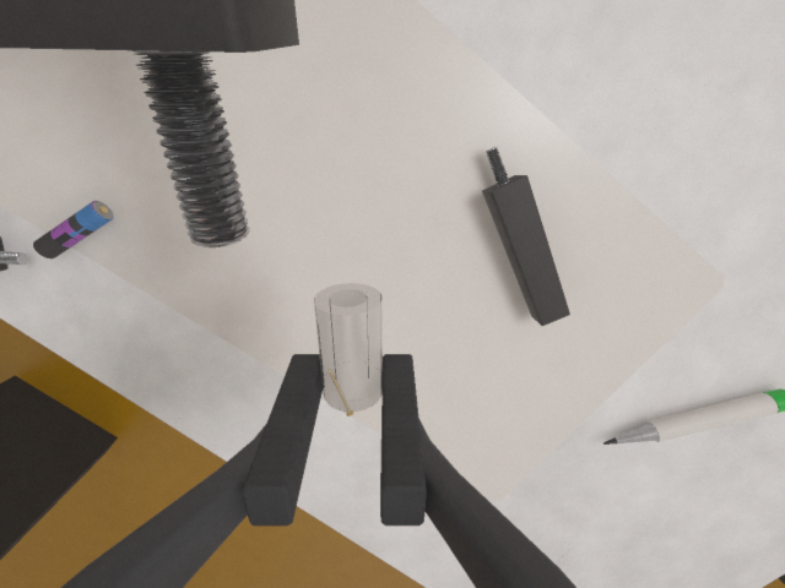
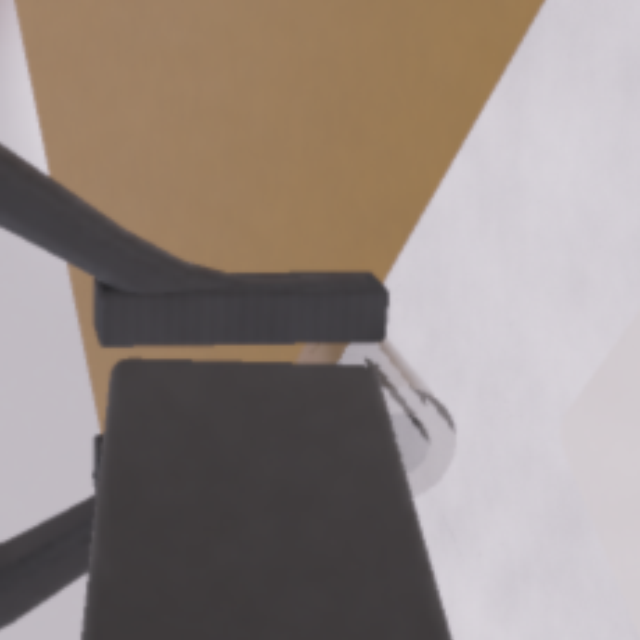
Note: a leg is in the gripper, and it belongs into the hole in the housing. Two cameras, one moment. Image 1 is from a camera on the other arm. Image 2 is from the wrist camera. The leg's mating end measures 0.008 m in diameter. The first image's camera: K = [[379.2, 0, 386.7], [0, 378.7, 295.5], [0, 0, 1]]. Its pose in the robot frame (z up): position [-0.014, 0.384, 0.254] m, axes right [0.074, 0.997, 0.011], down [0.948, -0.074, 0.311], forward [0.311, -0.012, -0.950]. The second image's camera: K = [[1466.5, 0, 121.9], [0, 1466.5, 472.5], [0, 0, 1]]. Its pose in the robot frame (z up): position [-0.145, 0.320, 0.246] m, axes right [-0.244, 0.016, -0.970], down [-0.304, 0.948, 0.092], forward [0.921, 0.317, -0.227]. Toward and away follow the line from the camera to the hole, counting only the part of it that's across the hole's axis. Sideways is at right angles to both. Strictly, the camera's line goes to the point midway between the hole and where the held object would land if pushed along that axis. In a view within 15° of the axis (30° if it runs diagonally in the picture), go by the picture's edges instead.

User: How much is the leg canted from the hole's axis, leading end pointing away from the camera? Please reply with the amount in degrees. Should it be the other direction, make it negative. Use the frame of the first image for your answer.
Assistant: +7

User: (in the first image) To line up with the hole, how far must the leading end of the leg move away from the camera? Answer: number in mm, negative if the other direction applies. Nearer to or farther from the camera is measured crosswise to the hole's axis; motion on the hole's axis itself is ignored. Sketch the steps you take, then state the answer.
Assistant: The first image: leading end at (220, 235), hole at (348, 297)
The second image: leading end at (233, 398), hole at (395, 445)
Let g be the gap along the axis, d the offset away from the first image's camera, and s the offset to the right in the first image
s ≈ -19.9 mm
In the first image it looks 9.6 mm out along the axis: 0.88 g + 0.46 d + 0.06 s = 9.6
In the second image it looks -10.8 mm across the axis (right is positive): 0.93 d - 0.37 s = -10.8
Solving: g = 22.5 mm, d = -19.5 mm
=> +19.5

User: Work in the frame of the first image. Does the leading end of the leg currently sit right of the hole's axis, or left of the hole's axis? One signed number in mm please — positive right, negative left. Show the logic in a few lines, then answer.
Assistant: Leading end at (220, 235), hole at (348, 297)
Gap along the axis ≈ 22.5 mm
Pushed straight in, it lands at (248, 365)
Its miss has a component of 104.9 px left
Scale that way ≈ 5.27 px/mm
Offset = 104.9 / 5.27 = 19.9 mm
=> -19.9
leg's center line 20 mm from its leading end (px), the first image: (177, 68)
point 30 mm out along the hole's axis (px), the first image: (340, 155)
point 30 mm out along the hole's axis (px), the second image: (468, 552)
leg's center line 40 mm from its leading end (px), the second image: (245, 578)
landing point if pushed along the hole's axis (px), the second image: (204, 333)

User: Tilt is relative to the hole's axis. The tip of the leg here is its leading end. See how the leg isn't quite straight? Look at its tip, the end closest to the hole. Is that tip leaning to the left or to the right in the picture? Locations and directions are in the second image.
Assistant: Right

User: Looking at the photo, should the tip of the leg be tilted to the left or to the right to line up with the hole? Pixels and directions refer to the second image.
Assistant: To the left.
